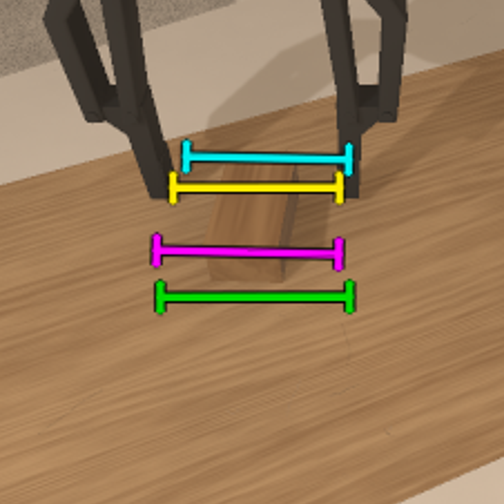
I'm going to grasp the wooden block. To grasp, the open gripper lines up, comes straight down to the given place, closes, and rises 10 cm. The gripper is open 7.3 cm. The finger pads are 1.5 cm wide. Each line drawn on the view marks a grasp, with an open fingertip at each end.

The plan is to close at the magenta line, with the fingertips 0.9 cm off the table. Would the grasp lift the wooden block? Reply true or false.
true
